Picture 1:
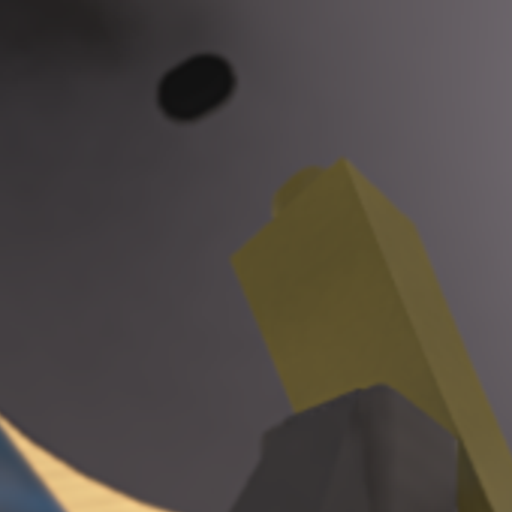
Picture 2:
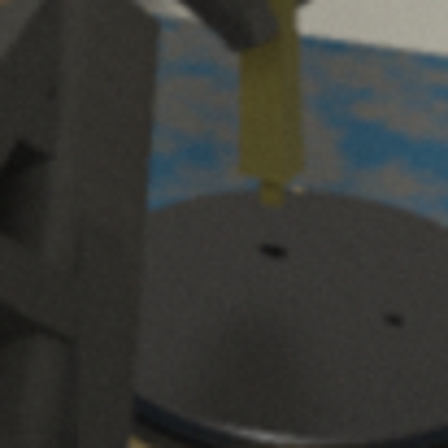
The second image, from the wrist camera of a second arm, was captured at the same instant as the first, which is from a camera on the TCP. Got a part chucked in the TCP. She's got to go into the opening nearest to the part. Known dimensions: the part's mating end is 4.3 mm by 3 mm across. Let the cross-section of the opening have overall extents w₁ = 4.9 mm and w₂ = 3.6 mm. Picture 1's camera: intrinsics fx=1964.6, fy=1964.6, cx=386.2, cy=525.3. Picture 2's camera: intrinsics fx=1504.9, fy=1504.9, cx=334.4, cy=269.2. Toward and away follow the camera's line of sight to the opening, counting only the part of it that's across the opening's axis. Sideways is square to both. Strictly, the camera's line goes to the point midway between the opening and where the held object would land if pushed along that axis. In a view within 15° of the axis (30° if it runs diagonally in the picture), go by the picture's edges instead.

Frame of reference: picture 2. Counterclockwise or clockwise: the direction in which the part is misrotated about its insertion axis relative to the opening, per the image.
counterclockwise

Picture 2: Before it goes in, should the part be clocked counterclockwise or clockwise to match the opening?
clockwise

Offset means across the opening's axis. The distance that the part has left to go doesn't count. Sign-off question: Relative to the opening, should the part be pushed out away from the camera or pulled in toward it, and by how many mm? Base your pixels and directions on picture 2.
Out away from the camera, 4.5 mm

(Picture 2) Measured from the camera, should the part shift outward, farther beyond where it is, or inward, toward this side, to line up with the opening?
Outward

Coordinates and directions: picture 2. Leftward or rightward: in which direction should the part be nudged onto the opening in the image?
Rightward

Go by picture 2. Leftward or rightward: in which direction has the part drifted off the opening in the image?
Leftward

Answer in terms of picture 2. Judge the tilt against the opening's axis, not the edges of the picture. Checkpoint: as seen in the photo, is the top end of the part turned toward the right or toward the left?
left

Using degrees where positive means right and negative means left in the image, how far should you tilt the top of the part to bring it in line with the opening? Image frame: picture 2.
5°
